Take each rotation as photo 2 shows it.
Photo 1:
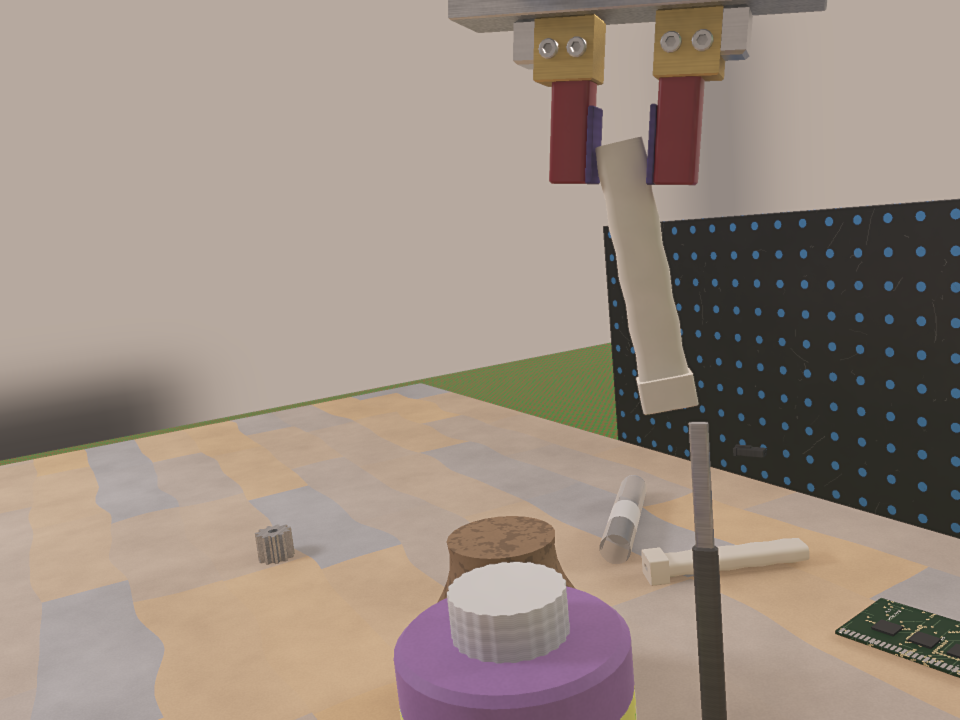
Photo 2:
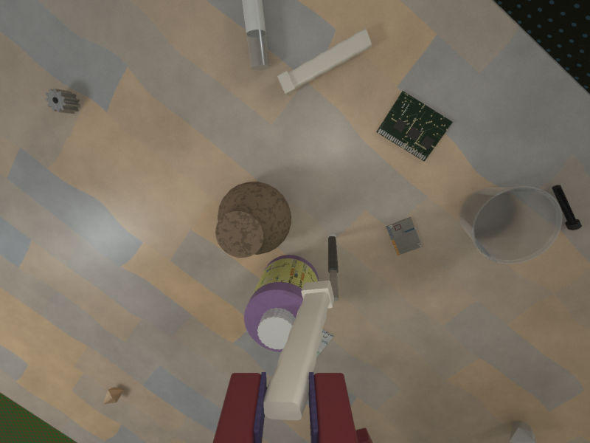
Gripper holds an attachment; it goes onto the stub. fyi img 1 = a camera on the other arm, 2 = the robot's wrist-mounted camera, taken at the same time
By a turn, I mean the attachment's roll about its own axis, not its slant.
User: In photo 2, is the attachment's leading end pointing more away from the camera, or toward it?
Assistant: away
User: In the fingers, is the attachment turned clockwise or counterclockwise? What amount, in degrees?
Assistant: counterclockwise, 14.2 deg
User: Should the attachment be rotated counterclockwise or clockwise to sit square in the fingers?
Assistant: clockwise
